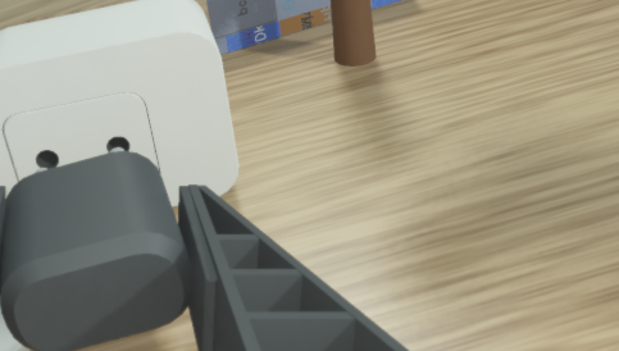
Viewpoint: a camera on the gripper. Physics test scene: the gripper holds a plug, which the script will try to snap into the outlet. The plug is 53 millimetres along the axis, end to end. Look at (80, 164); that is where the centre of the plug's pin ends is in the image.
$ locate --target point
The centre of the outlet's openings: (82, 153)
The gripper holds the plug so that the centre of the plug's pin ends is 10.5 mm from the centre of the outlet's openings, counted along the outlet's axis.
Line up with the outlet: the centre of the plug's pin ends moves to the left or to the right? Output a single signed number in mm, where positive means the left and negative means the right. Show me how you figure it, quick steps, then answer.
Leading end at (80, 164), outlet at (82, 153)
Gap along the axis ≈ 10.5 mm
Pushed straight in, it lands at (80, 143)
Its miss has a component of 2.2 px to the left
Scale that way ≈ 3.84 px/mm
Offset = 2.2 / 3.84 = 0.6 mm
Final answer: -0.6
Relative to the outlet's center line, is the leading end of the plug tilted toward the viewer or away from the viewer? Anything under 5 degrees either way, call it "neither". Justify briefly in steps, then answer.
Leading end at (80, 164)
50 mm back along its center line: (98, 295)
If it were straight, that would be at (76, 307)
The difference has a component of 12.0 px toward the viewer
At about 4.23 px/mm, that's 12.0 / 4.23 = 2.8 mm
Its back end leans asin(2.8 / 50) = 3° that way, so its leading end points away from the viewer
Final answer: neither
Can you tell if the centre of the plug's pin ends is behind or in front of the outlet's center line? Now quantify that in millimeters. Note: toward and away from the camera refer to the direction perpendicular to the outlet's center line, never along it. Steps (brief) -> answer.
Leading end at (80, 164), outlet at (82, 153)
Gap along the axis ≈ 10.5 mm
Pushed straight in, it lands at (80, 143)
Its miss has a component of 10.3 px toward the viewer
Scale that way ≈ 3.33 px/mm
Offset = 10.3 / 3.33 = 3.1 mm
Final answer: 3.1 mm in front
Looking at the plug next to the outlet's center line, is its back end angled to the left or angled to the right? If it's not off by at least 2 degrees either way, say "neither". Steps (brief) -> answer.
Leading end at (80, 164)
50 mm back along its center line: (98, 295)
If it were straight, that would be at (76, 307)
The difference has a component of 21.7 px to the right
At about 5.41 px/mm, that's 21.7 / 5.41 = 4.0 mm
Its back end leans asin(4.0 / 50) = 5° that way, so its leading end points to the left
Final answer: Right
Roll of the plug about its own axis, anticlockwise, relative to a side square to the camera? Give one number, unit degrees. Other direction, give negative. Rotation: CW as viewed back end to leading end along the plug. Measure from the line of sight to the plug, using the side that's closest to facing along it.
8
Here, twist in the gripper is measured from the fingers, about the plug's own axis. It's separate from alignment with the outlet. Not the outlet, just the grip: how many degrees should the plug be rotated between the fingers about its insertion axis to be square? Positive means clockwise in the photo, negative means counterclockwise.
15°
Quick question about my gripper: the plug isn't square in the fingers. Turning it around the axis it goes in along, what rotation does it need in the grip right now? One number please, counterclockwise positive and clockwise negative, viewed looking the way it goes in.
-15°
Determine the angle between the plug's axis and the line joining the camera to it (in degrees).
29
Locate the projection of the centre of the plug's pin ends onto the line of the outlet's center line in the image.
(82, 175)
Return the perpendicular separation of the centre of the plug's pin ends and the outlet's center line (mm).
3.1
